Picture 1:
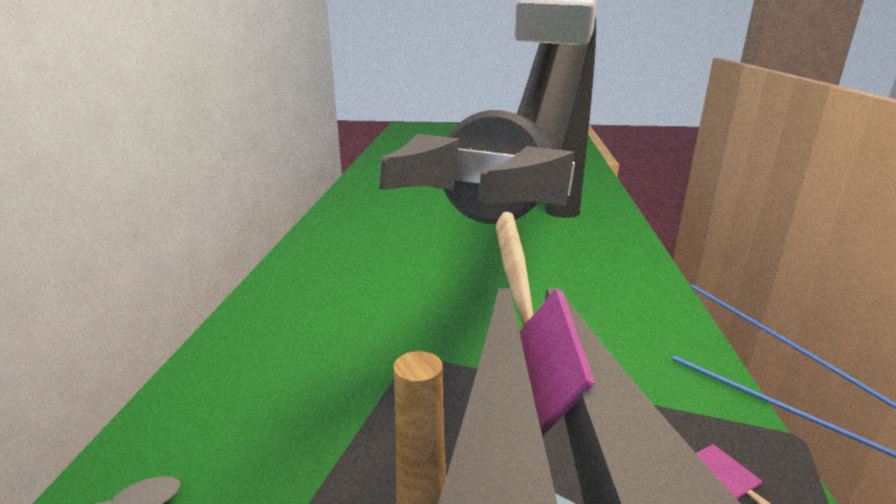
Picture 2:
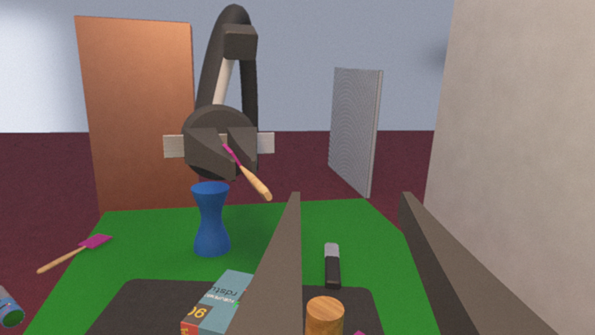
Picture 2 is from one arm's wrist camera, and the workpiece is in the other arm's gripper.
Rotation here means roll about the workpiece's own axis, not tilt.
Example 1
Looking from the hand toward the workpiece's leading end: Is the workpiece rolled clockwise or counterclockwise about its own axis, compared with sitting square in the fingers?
clockwise
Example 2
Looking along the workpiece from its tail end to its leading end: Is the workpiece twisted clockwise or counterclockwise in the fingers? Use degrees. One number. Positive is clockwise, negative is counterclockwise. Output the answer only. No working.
+31
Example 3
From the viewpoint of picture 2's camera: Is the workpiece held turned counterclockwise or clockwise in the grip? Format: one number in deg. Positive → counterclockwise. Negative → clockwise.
+31
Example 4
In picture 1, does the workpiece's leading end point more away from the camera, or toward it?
away
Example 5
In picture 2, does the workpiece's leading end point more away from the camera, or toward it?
toward
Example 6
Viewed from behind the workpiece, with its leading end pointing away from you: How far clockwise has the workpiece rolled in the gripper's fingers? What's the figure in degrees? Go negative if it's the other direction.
+31
